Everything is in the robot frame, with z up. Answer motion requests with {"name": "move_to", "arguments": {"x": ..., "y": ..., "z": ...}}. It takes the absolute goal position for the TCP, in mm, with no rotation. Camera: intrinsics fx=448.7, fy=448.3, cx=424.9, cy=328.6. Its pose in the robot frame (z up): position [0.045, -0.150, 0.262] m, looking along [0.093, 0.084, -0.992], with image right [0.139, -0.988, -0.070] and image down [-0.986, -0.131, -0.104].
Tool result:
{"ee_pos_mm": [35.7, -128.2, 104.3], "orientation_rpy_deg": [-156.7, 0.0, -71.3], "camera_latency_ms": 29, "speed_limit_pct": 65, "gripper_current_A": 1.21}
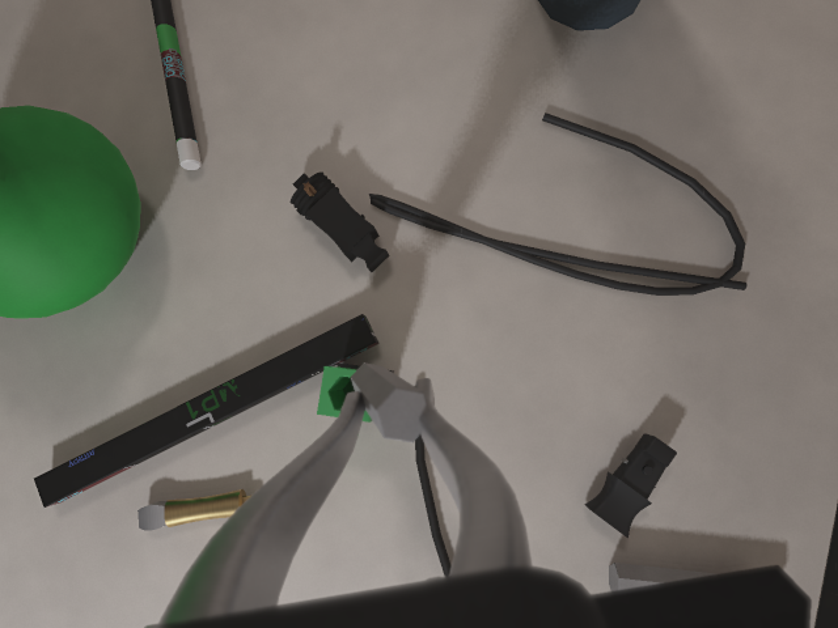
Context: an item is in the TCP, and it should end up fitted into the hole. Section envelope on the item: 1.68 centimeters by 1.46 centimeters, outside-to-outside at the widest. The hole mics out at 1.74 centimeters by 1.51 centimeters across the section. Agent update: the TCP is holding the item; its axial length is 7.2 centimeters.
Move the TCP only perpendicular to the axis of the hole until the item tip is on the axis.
{"name": "move_to", "arguments": {"x": 28.1, "y": -117.4, "z": 104.3}}

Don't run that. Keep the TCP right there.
{"name": "move_to", "arguments": {"x": 35.7, "y": -128.2, "z": 104.3}}
